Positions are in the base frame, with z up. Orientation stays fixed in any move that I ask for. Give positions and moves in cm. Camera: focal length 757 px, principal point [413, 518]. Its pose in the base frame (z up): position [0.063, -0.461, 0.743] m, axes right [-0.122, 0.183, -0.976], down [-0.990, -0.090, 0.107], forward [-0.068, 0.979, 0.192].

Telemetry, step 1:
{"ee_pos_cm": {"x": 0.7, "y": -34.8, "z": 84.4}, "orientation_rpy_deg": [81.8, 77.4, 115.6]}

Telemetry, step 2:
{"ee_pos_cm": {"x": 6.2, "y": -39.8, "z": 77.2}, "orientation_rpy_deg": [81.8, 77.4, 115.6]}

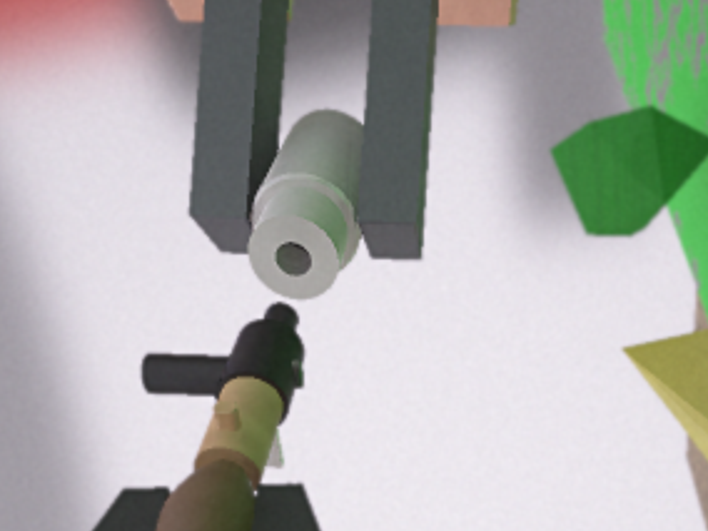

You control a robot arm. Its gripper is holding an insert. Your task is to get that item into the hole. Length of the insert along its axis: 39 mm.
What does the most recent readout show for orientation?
[81.8, 77.4, 115.6]
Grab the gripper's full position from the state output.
{"x": 6.2, "y": -39.8, "z": 77.2}
